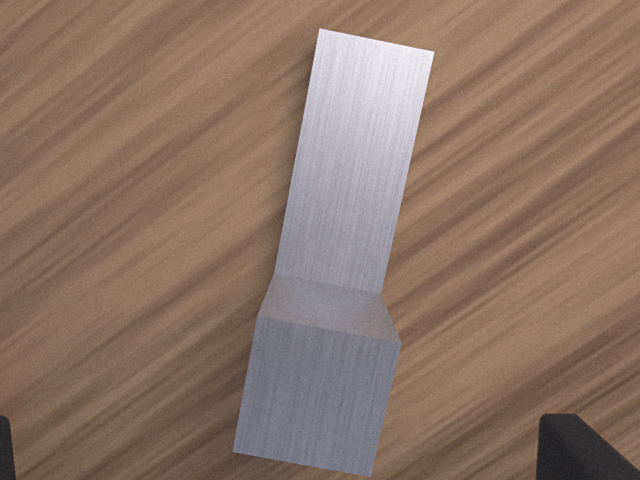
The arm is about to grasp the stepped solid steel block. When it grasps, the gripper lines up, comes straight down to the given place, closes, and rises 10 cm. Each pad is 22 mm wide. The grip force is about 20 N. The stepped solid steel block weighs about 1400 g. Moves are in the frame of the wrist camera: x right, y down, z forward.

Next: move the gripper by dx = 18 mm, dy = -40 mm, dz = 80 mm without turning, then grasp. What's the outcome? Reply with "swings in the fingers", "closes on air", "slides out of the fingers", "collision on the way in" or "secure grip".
slides out of the fingers

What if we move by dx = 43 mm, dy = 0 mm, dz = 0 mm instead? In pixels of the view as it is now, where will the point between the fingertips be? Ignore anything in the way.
(482, 463)

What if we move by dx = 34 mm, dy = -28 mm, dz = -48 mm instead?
(534, 392)
